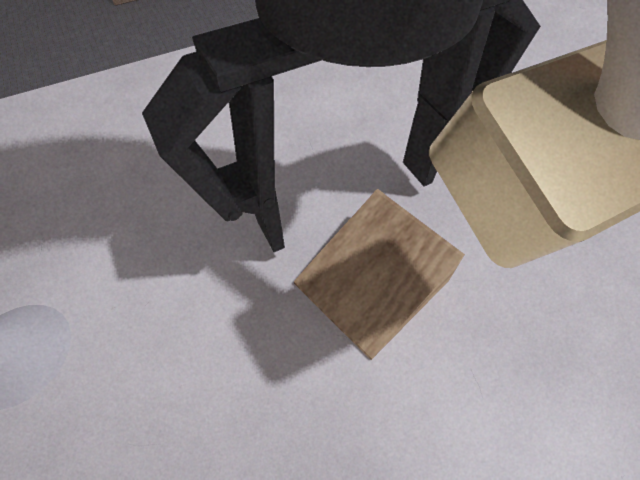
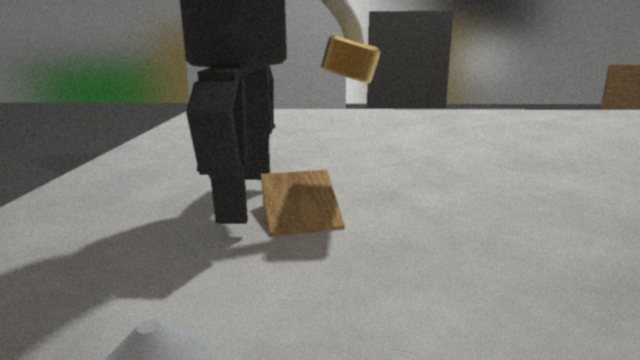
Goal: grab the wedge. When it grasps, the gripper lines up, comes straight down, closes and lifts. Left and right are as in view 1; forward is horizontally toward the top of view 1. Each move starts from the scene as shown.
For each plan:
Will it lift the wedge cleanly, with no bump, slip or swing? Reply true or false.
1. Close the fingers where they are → false
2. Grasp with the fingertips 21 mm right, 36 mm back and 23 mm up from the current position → false
